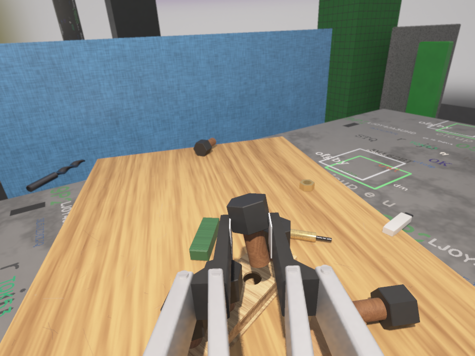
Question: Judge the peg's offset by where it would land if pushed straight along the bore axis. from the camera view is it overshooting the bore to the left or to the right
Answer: to the right

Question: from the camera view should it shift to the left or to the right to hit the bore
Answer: to the left

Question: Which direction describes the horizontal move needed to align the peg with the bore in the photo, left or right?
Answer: Left

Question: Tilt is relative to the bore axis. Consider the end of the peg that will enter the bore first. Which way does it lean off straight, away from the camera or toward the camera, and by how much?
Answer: Toward the camera, 12°

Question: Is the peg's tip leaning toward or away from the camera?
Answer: It's leaning toward the camera.

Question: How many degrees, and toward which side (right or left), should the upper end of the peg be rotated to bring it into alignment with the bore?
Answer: 10° to the right

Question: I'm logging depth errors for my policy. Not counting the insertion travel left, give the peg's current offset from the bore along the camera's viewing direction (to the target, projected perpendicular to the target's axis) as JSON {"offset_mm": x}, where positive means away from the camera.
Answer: {"offset_mm": -11.9}
